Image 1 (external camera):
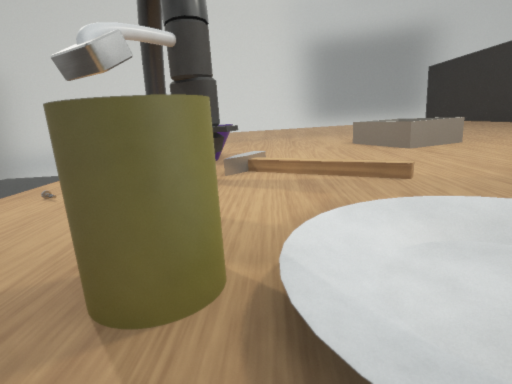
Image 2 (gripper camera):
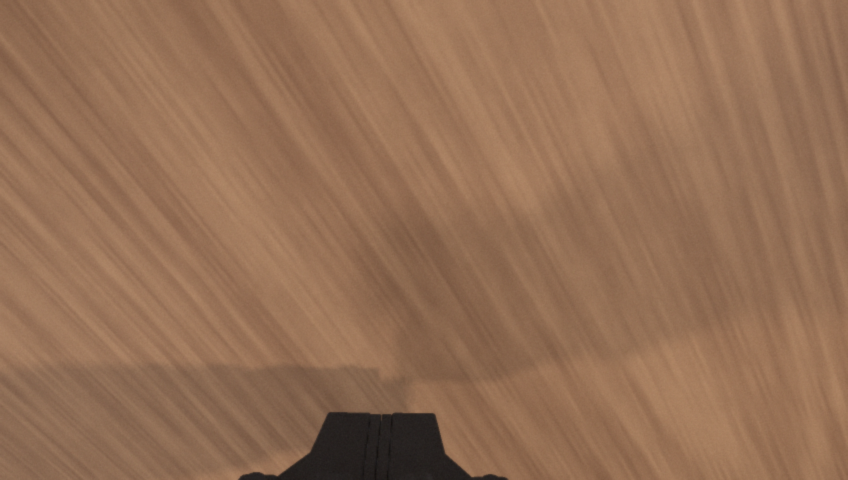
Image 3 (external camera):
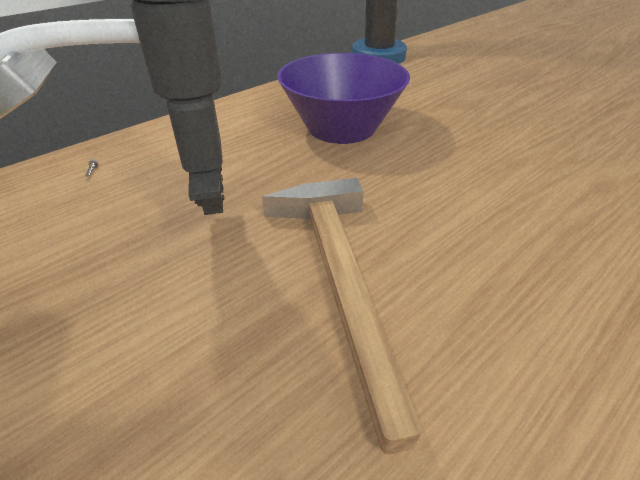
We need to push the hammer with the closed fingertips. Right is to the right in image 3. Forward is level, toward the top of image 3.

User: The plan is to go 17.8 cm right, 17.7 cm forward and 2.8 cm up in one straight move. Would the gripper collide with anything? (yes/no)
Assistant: yes
